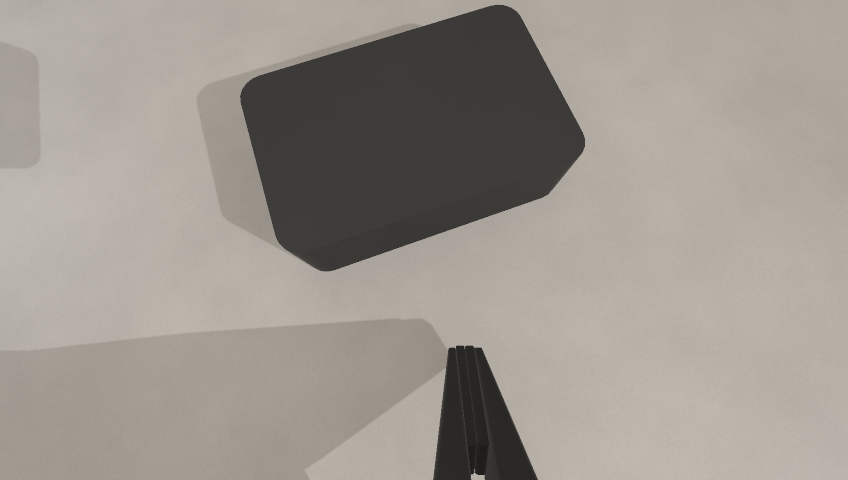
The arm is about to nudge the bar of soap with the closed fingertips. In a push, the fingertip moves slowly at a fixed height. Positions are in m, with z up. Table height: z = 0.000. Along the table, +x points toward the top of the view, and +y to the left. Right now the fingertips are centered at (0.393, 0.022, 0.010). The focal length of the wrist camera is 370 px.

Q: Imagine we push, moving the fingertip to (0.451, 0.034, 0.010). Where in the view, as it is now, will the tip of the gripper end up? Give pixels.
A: (423, 176)

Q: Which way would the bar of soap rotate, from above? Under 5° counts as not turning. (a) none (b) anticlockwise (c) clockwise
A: a
